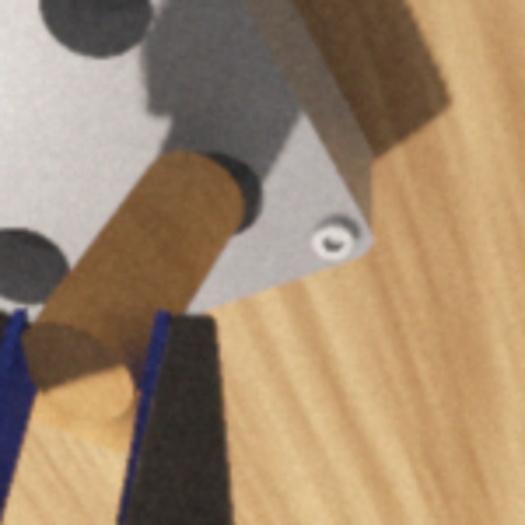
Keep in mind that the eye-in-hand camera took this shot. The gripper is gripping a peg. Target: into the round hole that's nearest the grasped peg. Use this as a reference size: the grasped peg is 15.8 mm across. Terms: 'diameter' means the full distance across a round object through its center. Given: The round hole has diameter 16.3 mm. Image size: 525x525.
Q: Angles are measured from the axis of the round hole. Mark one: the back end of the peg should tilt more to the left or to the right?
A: right
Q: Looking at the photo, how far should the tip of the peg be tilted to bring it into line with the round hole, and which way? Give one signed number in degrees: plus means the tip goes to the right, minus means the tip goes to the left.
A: -16°
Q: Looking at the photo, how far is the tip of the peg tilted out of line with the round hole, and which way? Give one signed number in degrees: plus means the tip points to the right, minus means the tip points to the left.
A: 16°
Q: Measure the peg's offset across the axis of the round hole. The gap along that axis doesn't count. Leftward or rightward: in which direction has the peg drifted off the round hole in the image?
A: Leftward
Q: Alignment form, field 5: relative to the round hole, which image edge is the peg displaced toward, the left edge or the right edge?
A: Left edge
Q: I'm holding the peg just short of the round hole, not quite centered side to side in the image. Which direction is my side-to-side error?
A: Leftward.
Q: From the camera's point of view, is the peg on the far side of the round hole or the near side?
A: The near side
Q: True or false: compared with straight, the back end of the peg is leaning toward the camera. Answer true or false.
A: false
